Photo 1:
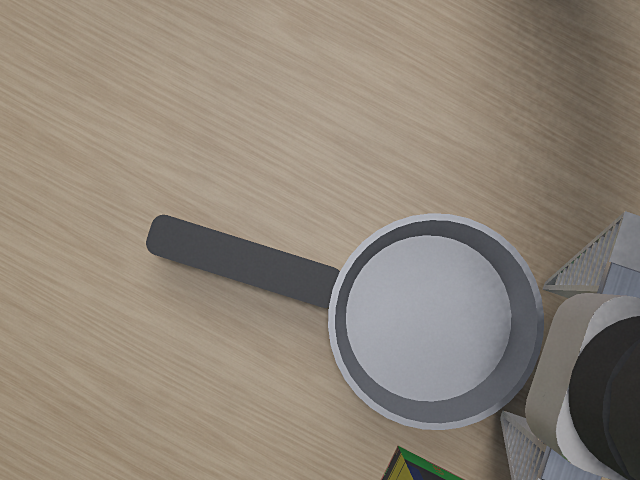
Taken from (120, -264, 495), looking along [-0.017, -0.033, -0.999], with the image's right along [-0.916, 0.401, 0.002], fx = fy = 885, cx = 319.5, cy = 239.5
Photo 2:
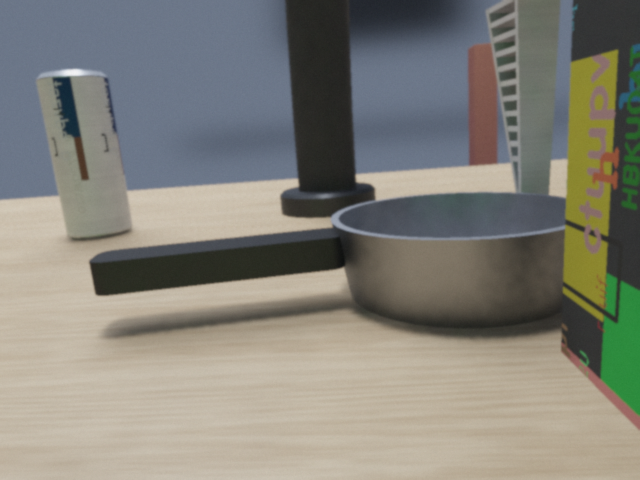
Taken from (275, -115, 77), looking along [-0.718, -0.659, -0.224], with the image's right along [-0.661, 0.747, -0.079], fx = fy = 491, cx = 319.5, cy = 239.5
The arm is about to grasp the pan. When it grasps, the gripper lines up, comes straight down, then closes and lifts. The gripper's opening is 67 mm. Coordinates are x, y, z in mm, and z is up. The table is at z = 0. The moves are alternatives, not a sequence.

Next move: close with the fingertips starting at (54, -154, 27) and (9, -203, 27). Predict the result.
A finger catches its edge, and pushes it aside.

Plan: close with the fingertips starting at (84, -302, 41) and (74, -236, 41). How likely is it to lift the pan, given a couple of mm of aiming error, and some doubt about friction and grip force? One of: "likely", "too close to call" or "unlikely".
unlikely
